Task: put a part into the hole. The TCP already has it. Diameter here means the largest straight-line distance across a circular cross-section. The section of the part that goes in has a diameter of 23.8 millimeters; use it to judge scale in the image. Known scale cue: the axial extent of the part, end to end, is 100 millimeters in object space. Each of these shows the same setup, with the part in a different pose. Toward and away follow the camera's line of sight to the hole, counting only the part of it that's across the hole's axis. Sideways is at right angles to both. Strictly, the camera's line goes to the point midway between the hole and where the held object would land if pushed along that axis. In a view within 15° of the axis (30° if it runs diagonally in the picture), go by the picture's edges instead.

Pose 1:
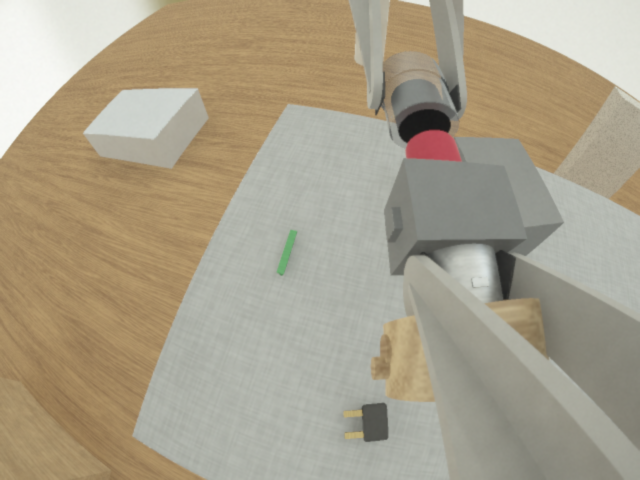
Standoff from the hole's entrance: 12 mm

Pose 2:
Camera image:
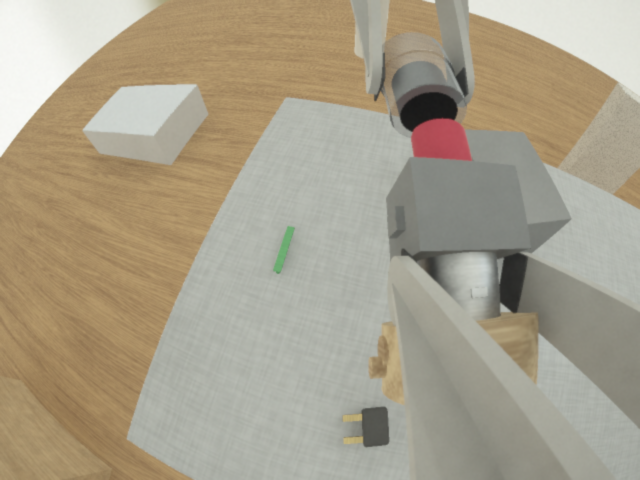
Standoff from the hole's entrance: 9 mm

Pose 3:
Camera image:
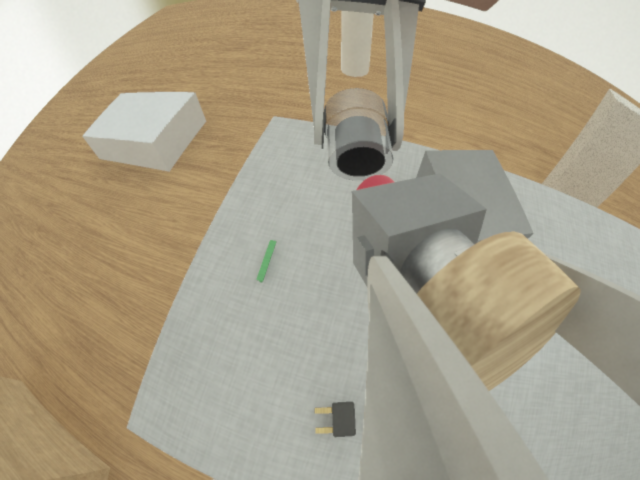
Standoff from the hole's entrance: 20 mm

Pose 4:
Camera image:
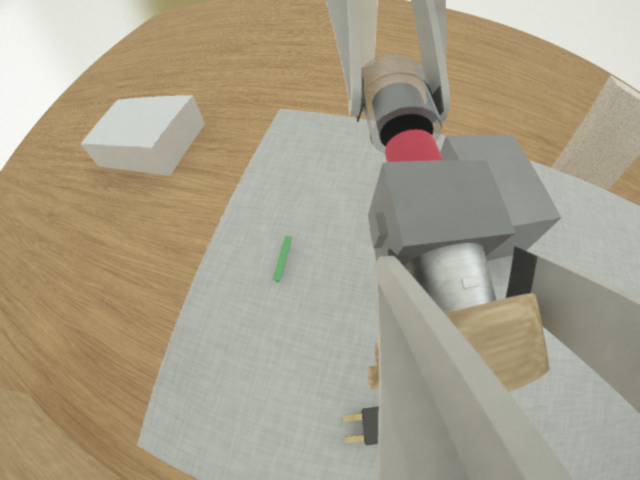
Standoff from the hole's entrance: 9 mm

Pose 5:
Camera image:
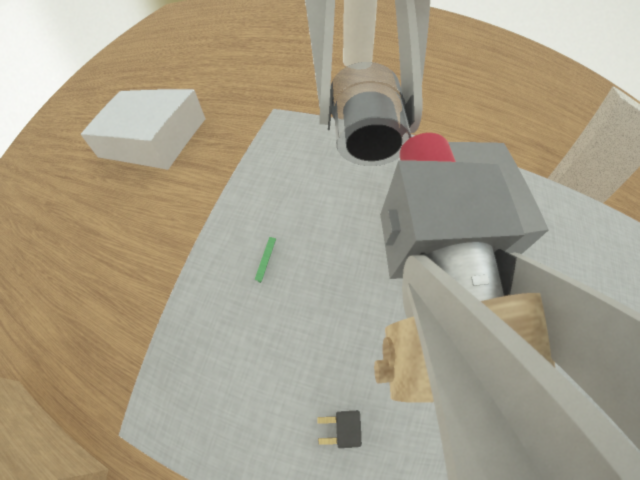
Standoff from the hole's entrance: 4 mm

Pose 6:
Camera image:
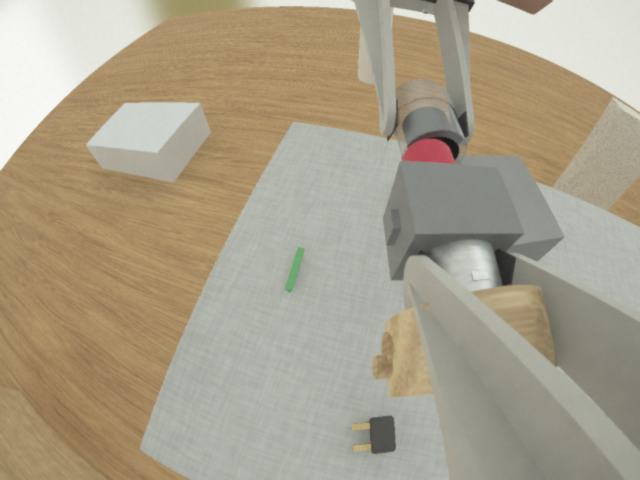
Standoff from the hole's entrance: 7 mm

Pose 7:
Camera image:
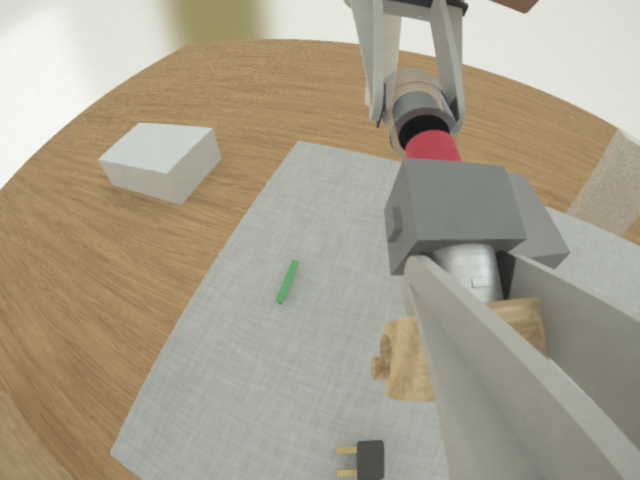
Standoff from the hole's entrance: 11 mm

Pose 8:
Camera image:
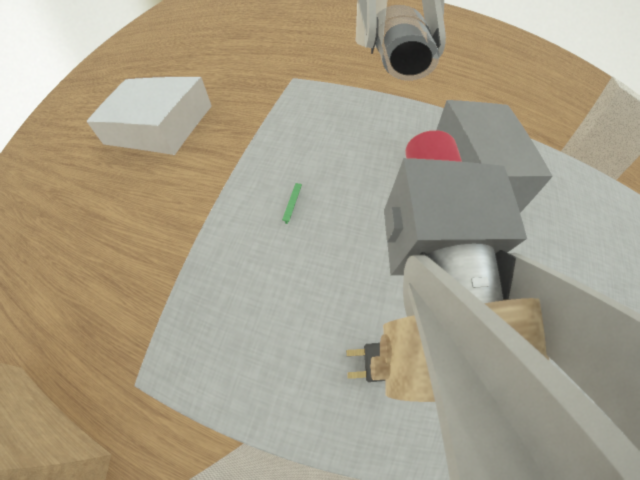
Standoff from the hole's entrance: 68 mm
